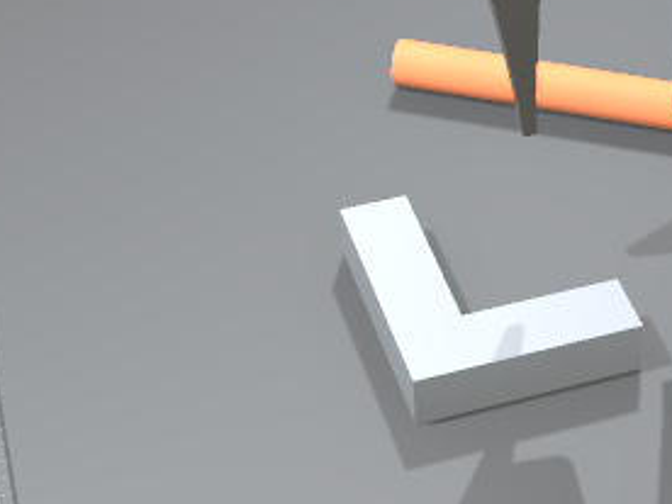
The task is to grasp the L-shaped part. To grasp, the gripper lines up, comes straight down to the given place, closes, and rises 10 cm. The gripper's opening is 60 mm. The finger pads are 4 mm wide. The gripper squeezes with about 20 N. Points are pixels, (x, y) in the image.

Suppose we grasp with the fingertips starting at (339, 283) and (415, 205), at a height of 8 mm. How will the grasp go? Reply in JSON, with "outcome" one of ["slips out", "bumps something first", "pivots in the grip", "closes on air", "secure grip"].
{"outcome": "slips out"}
